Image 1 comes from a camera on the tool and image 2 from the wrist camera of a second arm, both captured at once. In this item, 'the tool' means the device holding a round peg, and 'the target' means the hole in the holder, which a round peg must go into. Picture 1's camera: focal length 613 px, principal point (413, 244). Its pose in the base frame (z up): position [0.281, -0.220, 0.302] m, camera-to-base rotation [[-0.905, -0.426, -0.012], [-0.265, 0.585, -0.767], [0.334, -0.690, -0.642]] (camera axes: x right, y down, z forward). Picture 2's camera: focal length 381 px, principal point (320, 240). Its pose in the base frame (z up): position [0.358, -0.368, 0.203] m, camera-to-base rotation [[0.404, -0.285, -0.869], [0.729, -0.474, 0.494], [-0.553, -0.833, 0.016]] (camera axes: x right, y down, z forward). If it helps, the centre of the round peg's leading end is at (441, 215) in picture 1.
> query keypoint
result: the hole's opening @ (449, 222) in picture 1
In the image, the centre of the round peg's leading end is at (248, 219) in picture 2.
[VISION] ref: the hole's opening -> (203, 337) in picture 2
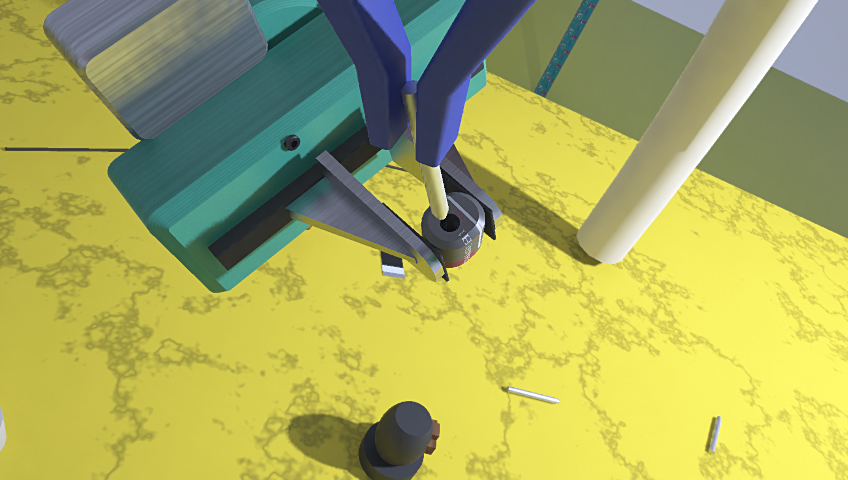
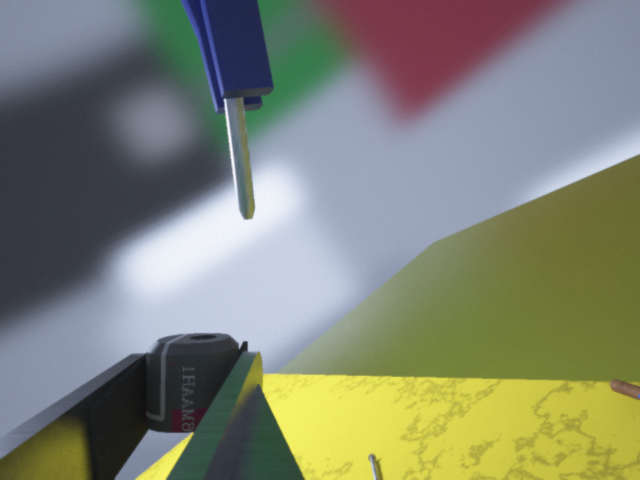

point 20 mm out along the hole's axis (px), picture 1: (450, 188)
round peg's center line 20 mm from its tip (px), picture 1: (426, 153)
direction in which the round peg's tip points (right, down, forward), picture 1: [0.19, 0.60, 0.78]
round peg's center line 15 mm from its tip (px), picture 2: (240, 152)
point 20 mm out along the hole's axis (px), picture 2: (204, 242)
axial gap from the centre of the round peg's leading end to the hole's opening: 26 mm
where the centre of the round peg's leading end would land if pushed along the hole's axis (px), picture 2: (248, 332)
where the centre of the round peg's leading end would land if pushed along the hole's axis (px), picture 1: (441, 256)
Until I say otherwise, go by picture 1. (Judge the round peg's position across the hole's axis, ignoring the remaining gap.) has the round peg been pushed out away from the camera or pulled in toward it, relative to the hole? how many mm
pulled in toward the camera, 10 mm
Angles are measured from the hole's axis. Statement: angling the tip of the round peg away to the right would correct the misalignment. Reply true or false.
false
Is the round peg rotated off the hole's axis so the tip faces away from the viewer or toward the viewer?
toward
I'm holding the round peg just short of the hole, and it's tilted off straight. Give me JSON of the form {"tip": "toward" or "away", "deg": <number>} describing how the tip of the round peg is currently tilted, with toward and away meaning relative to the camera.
{"tip": "toward", "deg": 15}
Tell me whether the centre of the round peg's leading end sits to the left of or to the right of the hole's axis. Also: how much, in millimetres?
2 mm left
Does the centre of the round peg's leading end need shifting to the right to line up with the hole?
yes
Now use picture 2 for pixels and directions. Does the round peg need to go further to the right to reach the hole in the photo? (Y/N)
N
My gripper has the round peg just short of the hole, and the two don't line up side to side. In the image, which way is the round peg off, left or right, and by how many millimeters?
Right, 10 mm
